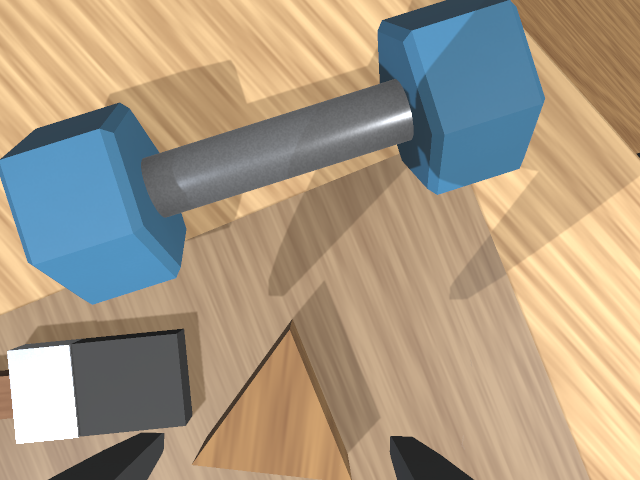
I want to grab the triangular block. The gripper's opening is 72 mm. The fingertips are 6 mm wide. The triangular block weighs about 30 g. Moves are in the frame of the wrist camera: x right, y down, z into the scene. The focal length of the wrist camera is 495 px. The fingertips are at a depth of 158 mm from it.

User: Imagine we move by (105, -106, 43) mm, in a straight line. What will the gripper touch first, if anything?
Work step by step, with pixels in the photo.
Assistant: Path of the gripper's tip: (277, 442) to (545, 139)
Height above the table: 64 mm to 23 mm
After 131 mm, a finger hits the dumbbell at (431, 153).
Answer: The dumbbell

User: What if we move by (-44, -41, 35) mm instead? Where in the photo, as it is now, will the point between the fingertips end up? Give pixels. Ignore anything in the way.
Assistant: (171, 300)

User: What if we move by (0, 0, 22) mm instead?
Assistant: (282, 417)

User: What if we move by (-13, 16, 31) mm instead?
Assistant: (249, 450)

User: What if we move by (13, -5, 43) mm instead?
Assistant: (319, 387)

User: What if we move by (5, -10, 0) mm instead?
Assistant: (291, 409)

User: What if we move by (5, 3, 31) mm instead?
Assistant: (297, 416)

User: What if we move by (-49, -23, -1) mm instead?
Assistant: (121, 371)

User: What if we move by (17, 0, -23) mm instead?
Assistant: (332, 476)
